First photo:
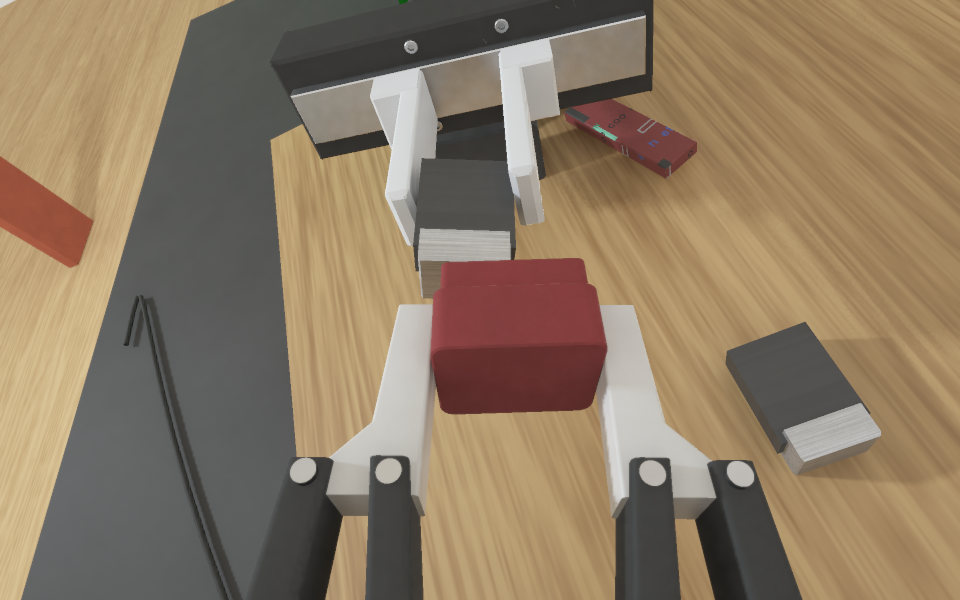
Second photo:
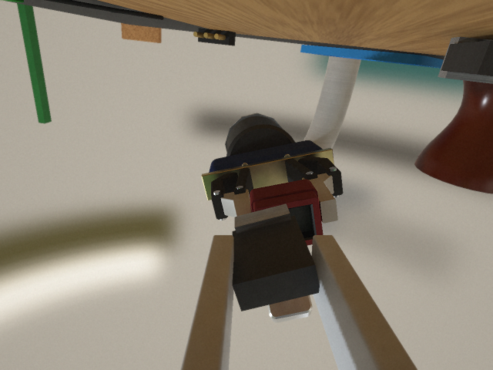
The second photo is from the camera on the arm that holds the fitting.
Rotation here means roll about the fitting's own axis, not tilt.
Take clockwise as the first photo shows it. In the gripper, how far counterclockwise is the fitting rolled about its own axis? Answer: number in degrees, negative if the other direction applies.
-15
